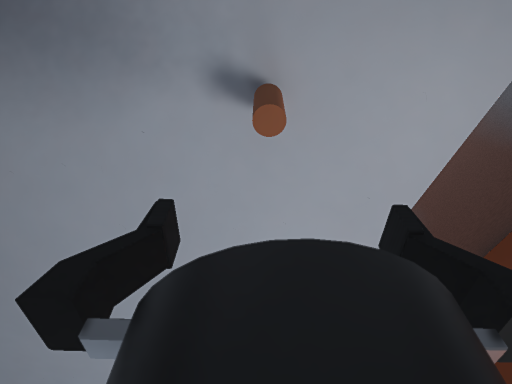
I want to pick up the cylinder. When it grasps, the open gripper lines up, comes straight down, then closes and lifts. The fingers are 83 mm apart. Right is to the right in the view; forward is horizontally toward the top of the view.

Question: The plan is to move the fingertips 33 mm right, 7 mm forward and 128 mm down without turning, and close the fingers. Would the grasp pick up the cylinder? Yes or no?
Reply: No
